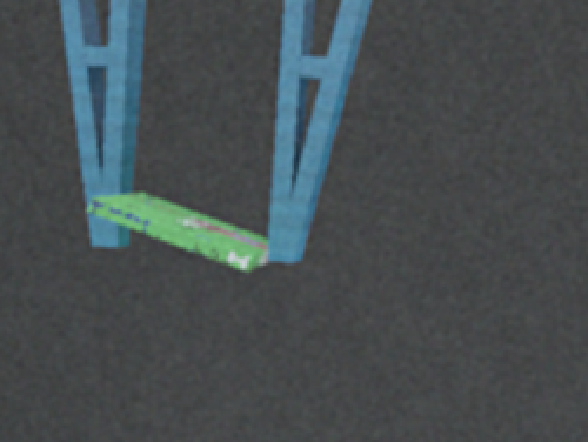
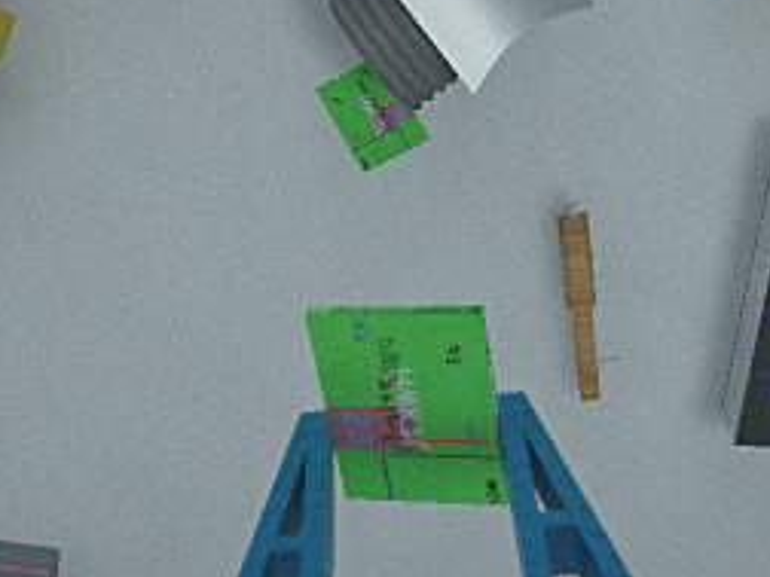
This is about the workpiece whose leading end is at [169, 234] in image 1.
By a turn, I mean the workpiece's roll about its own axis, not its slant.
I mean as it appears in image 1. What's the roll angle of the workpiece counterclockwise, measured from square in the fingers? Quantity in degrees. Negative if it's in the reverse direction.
-16
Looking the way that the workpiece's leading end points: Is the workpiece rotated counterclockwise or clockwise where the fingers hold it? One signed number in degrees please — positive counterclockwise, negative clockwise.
16
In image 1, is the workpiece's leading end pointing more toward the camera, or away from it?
Toward
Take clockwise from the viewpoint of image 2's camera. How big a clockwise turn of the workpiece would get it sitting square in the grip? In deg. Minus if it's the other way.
-16
